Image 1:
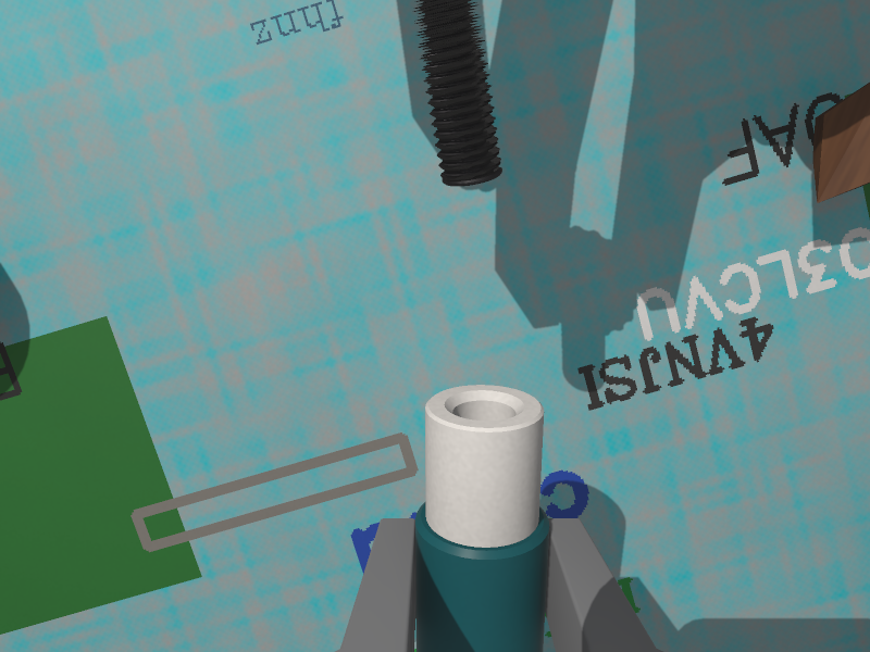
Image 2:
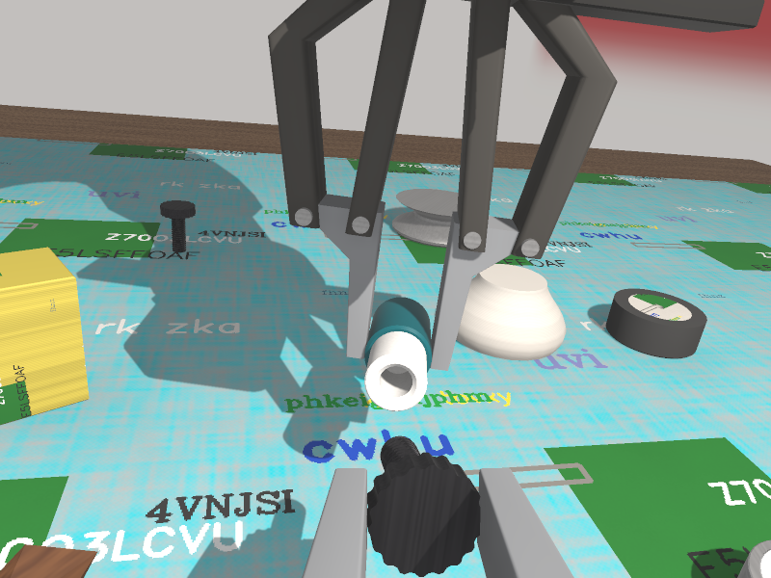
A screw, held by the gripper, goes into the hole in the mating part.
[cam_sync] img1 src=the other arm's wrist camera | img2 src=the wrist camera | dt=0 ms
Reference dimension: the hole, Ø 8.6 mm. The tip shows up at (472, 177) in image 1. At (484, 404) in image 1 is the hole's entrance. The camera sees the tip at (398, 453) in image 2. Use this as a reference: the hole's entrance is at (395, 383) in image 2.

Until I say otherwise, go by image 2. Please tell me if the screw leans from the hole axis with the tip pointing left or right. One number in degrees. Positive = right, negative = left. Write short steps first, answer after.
Tip at (398, 453)
20 mm back along its center line: (417, 498)
If it were straight, that would be at (394, 514)
The difference has a component of 21.3 px right
At about 5.71 px/mm, that's 21.3 / 5.71 = 3.7 mm
Its rear end leans asin(3.7 / 20) = 11° that way, so its tip points left
So: -11
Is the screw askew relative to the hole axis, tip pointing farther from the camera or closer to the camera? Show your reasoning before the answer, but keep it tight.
Tip at (398, 453)
20 mm back along its center line: (417, 498)
If it were straight, that would be at (394, 514)
The difference has a component of 15.4 px closer to the camera
At about 4.91 px/mm, that's 15.4 / 4.91 = 3.1 mm
Its rear end leans asin(3.1 / 20) = 9° that way, so its tip points farther from the camera
So: farther
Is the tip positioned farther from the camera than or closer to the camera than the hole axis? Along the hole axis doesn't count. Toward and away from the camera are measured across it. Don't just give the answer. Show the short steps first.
Image 2: tip at (398, 453), hole at (395, 383)
Image 1: tip at (472, 177), hole at (484, 404)
Let g be the gap along the axis, d the offset away from image 2's camera, and s the offset to the right in image 2
s ≈ 1.9 mm
In image 2 it looks 14.2 mm out along the axis: 0.42 g + 0.91 d - 0.01 s = 14.2
In image 1 it looks 28.5 mm out along the axis: 0.93 g + 0.38 d - 0.05 s = 28.5
Solving: g = 30.0 mm, d = 1.8 mm
So: farther
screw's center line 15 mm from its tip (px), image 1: (452, 52)
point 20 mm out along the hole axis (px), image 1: (487, 259)
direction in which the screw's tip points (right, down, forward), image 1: [0.18, 0.89, 0.43]
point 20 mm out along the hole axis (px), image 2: (392, 421)
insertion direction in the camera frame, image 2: [0.05, -0.27, 0.96]
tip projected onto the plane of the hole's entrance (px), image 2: (402, 390)
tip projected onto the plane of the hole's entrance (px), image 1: (469, 400)
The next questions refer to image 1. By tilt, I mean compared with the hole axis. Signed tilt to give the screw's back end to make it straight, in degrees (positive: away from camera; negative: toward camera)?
+11°
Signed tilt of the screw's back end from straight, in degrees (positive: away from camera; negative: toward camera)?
-11°
